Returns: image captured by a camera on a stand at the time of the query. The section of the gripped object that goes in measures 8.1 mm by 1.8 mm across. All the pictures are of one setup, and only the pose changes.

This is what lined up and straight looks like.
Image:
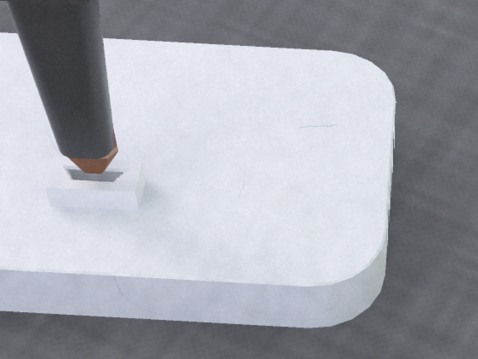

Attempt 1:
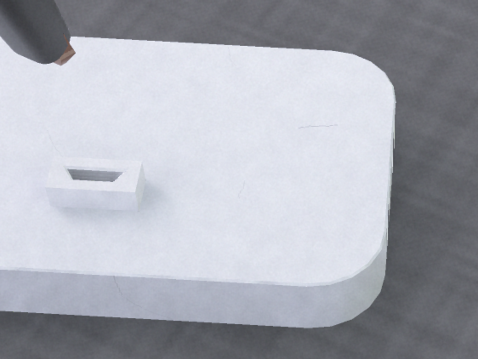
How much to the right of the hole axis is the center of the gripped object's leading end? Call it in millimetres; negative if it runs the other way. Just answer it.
-2
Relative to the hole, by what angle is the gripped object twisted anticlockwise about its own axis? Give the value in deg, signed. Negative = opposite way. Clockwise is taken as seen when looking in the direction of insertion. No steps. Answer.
-23
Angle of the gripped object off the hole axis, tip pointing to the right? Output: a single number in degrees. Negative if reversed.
+11
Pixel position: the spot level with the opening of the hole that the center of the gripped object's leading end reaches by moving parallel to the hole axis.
(84, 180)
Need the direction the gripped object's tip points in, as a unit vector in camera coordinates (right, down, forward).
[0.06, 0.28, 0.96]

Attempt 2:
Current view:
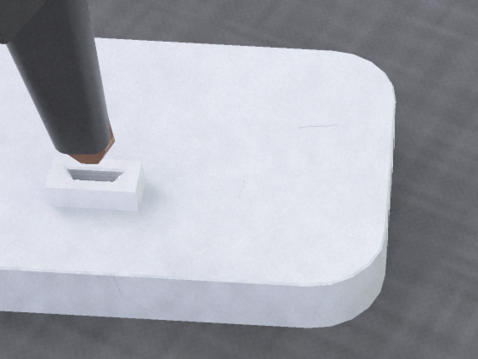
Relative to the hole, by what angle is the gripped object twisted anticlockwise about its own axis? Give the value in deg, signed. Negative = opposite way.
+4
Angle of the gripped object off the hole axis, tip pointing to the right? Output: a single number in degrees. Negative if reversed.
+3
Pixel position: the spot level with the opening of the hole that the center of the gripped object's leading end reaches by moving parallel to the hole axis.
(97, 194)
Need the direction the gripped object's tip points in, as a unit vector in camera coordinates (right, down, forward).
[-0.02, 0.48, 0.88]

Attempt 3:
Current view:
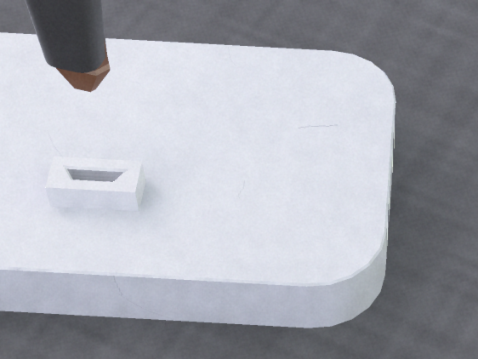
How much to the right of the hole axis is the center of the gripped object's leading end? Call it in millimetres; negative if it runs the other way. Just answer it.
+1
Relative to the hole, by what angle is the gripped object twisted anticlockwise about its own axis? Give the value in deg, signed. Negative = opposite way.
-13
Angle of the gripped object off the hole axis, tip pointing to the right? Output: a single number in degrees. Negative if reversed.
0
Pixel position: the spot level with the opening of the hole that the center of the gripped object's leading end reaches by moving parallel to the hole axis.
(105, 185)
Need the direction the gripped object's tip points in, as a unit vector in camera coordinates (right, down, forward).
[-0.03, 0.60, 0.80]

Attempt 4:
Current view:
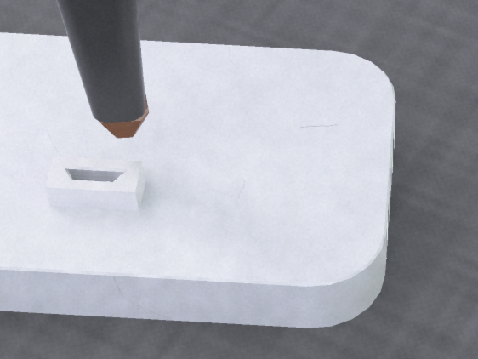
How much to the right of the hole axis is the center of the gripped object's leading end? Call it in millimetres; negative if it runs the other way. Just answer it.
+6
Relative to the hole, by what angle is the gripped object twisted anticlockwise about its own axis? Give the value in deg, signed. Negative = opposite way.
+9
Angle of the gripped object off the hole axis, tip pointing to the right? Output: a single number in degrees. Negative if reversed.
0
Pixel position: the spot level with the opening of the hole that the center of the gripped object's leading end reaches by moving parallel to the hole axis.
(126, 142)
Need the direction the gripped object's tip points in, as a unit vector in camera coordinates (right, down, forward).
[-0.03, 0.59, 0.80]

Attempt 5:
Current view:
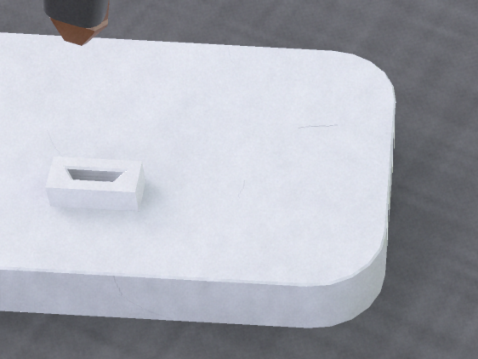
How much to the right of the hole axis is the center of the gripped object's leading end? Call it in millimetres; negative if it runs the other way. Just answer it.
+1
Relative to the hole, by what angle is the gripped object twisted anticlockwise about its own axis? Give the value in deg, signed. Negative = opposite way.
-7
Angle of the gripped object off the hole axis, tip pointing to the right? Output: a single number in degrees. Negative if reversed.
-11
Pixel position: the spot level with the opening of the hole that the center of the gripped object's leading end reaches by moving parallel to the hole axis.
(104, 175)
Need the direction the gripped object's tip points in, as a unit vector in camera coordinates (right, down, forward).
[-0.23, 0.55, 0.80]

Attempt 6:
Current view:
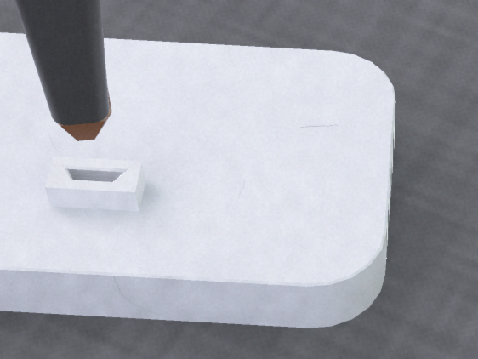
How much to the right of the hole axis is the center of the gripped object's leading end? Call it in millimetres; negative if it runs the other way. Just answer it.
0
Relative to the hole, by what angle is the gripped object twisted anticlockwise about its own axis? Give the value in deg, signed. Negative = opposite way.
+14
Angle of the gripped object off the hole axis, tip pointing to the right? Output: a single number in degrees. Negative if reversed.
-1
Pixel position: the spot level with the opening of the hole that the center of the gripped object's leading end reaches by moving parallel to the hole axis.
(99, 194)
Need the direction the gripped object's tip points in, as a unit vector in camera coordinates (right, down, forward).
[-0.06, 0.58, 0.81]

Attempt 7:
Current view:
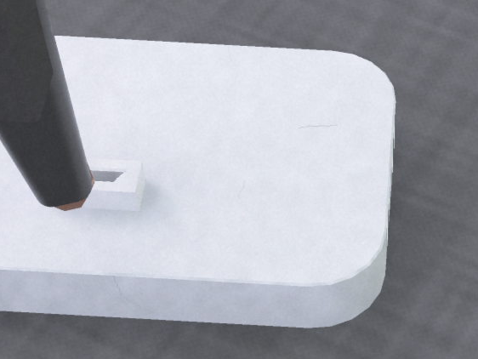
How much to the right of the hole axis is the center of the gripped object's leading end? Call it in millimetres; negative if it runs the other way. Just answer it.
-4
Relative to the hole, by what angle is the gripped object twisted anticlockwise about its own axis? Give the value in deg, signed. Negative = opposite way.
+18
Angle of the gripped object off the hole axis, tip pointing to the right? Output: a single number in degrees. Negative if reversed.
+4
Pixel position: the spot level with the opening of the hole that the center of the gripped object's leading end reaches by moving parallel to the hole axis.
(77, 224)
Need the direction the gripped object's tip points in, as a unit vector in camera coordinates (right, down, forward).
[-0.02, 0.42, 0.91]
